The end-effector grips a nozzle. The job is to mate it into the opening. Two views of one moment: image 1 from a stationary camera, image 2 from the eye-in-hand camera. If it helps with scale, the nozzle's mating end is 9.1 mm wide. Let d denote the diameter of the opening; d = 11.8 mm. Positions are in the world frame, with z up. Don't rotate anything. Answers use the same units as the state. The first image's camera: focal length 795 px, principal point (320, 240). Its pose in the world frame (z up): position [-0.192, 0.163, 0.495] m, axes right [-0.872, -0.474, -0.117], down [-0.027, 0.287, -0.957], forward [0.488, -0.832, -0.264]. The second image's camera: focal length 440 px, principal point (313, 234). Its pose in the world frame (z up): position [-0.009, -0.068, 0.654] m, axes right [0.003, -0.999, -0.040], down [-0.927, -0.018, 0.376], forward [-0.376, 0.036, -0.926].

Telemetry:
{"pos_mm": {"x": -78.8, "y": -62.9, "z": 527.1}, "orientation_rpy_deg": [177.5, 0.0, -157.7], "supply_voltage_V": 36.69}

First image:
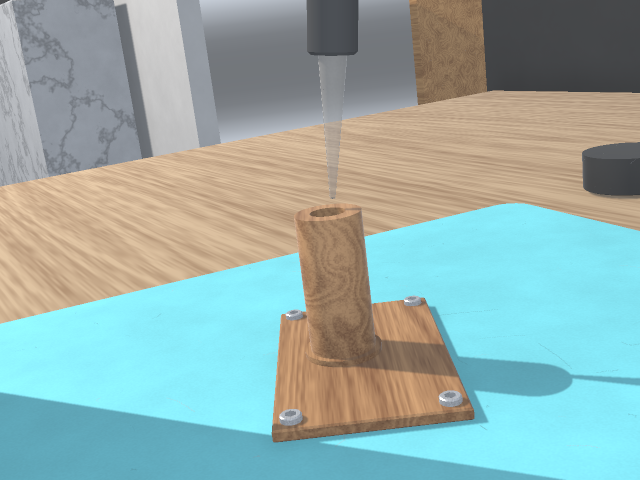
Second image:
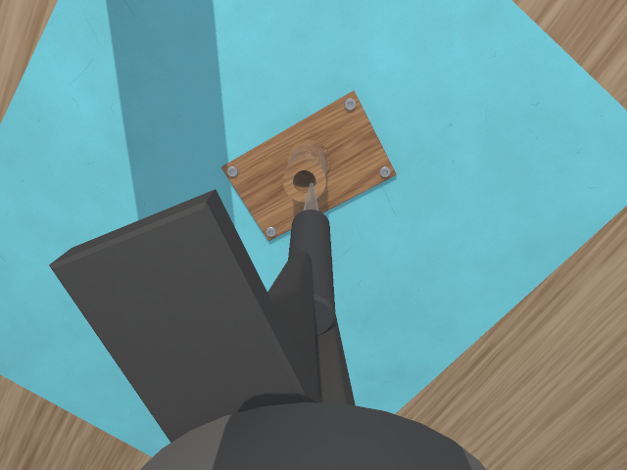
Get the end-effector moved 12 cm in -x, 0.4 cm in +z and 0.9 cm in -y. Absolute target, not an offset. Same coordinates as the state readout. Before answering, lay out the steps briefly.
Now at {"x": -78.8, "y": -62.9, "z": 527.1}
Move by {"x": -120.0, "y": -9.0, "z": 4.0}
x: -78.8 - 120.0 = -198.8
y: -62.9 - 9.0 = -71.9
z: 527.1 + 4.0 = 531.1
So: {"x": -198.8, "y": -71.9, "z": 531.1}
